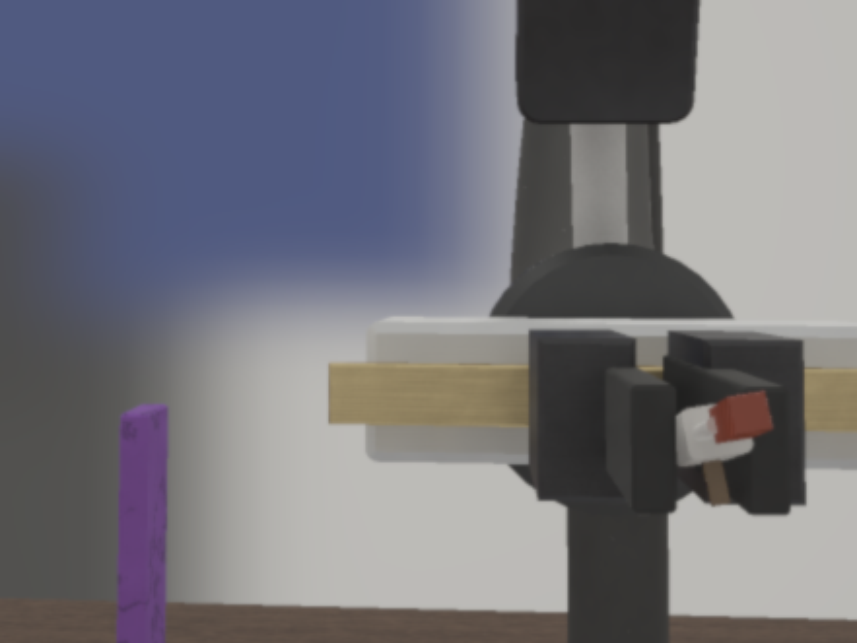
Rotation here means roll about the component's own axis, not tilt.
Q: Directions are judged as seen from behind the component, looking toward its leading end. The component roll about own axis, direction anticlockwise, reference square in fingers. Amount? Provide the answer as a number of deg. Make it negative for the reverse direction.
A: -10
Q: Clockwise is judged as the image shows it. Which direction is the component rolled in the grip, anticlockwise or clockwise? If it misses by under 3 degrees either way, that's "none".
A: Anticlockwise
